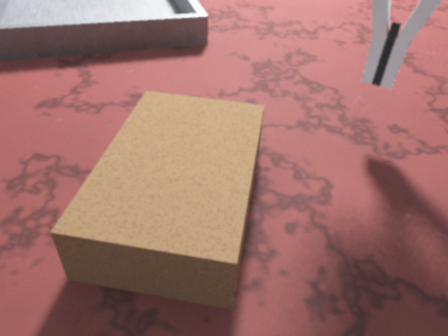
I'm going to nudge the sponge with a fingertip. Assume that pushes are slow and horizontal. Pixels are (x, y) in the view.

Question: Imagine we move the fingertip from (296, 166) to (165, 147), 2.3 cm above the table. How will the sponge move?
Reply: It slides, and turns counterclockwise by about 30° (seen from above).
